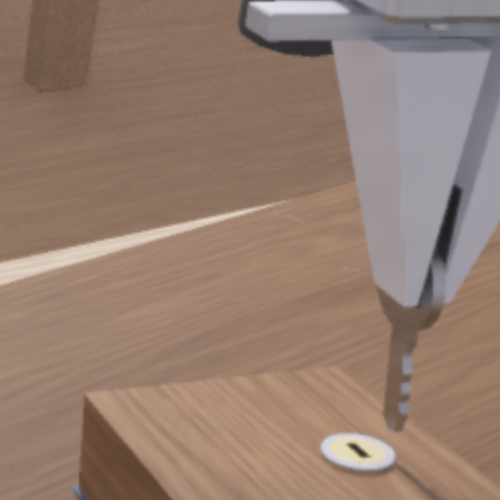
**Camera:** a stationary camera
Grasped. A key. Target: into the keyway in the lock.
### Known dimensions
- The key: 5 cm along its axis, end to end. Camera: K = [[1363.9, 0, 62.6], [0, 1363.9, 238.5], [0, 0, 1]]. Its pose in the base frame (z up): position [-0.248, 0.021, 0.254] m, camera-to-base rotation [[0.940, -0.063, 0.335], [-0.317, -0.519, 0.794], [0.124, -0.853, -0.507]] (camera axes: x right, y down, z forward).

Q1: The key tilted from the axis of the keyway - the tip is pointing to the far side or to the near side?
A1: near side

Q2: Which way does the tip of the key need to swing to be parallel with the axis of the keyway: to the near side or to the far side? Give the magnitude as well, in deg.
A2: far side, 7°

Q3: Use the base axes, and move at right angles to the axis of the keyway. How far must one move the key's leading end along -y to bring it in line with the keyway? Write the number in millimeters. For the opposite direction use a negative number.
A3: -3.2

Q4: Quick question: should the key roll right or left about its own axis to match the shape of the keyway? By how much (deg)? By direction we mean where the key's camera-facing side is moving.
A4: Can't tell exactly from this view: probably between 19° left and 11° right. A closer look or another angle would help.

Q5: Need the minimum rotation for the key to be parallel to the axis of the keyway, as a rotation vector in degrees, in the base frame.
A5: [7, -3, 1]

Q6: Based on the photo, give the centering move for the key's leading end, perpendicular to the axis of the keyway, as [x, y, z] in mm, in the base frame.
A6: [-7.8, 3.2, -0.7]

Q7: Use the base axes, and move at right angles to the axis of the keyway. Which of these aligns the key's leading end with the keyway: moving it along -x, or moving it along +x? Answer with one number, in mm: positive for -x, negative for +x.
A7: 7.8

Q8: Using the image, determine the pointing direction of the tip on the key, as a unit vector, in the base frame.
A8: [-0.05, -0.33, -0.94]

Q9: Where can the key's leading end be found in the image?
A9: (394, 430)

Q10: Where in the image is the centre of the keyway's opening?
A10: (358, 450)

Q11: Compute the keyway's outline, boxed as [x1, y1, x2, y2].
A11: [344, 442, 372, 458]

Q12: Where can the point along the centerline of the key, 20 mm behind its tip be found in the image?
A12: (403, 353)

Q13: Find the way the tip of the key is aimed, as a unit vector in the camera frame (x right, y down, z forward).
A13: [-0.05, 0.98, 0.20]

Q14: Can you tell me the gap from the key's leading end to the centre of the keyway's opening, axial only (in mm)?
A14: 6.4 mm

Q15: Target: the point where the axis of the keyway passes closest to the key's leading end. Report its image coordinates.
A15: (361, 427)
